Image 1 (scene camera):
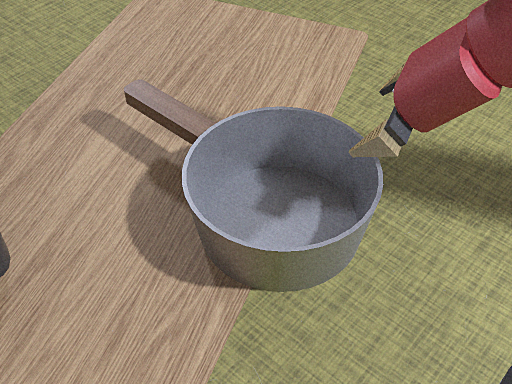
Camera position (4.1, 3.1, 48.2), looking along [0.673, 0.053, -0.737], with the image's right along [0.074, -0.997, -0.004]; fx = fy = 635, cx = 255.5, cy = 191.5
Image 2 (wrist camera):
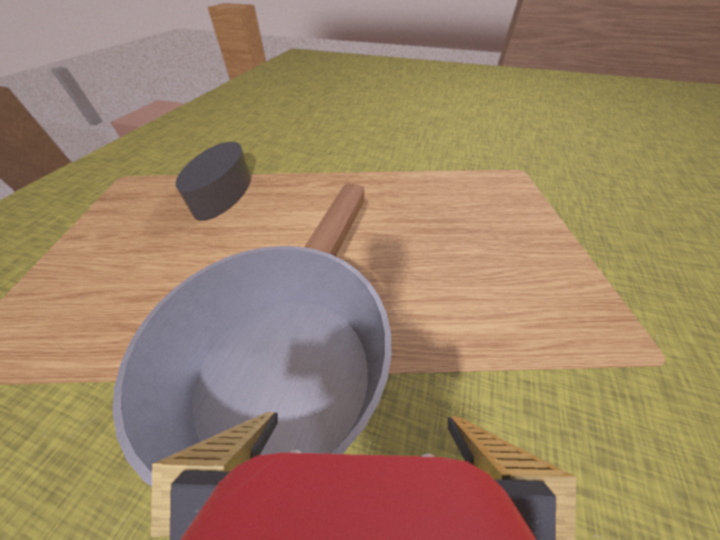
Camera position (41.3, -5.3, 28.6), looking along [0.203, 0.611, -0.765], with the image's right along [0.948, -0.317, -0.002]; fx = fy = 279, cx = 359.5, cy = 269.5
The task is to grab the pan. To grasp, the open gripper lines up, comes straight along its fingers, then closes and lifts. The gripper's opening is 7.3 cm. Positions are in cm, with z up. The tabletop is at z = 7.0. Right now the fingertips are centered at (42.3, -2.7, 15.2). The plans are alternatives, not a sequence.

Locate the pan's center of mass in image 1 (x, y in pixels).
(275, 202)

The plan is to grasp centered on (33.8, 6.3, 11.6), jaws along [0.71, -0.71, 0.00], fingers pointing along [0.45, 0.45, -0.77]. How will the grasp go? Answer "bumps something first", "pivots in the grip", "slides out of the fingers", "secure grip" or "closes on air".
pivots in the grip

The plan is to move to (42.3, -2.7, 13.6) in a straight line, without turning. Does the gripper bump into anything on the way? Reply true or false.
false

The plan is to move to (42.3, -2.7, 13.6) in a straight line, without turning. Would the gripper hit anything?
No.
